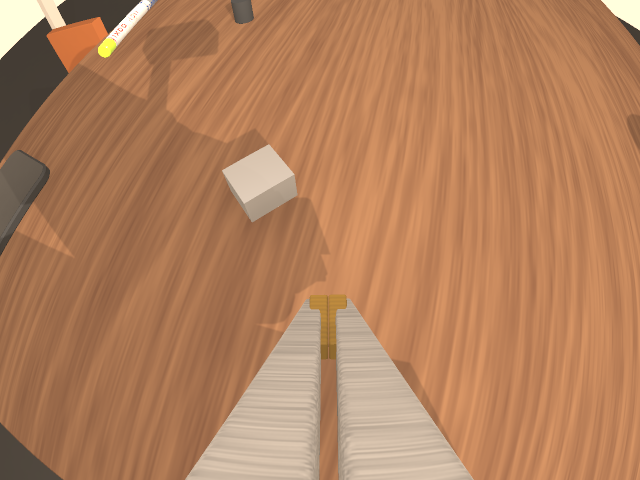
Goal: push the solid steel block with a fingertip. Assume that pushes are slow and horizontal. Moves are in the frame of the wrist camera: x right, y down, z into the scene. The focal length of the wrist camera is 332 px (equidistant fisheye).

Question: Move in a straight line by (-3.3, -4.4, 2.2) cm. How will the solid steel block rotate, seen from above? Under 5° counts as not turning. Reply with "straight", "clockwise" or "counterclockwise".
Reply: clockwise
